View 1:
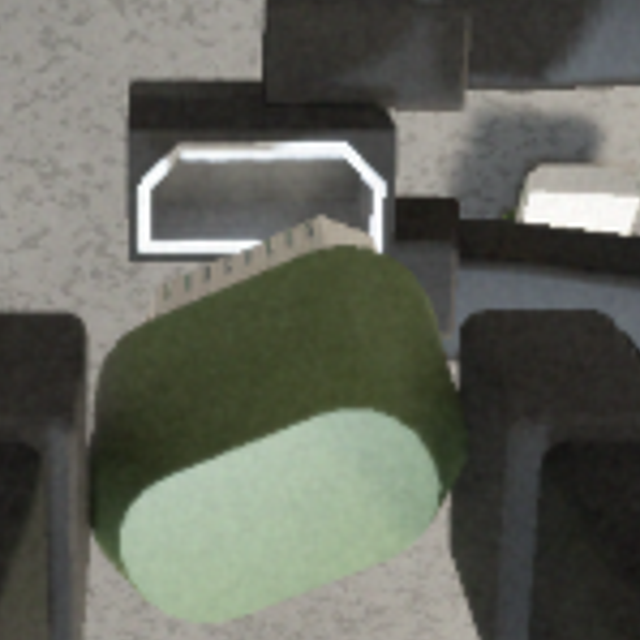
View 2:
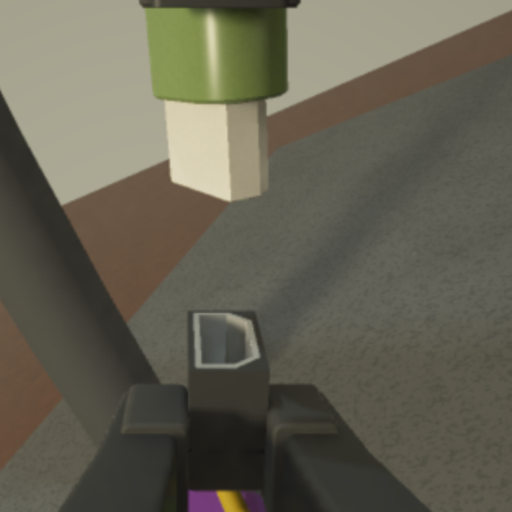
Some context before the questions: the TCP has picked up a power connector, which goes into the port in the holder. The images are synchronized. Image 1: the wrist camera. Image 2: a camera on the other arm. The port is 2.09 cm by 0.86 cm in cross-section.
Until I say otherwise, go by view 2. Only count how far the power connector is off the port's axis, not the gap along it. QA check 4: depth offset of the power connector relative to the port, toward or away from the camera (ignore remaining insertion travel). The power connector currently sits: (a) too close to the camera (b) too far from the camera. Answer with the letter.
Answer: b
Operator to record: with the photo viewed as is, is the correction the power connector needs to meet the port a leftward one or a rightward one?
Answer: Rightward
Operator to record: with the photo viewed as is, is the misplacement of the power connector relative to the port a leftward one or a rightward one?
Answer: Leftward
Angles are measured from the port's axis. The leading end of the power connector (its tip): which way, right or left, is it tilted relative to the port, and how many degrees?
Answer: Right, 5°
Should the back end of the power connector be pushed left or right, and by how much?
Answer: Right, 5°
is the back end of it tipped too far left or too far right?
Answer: left
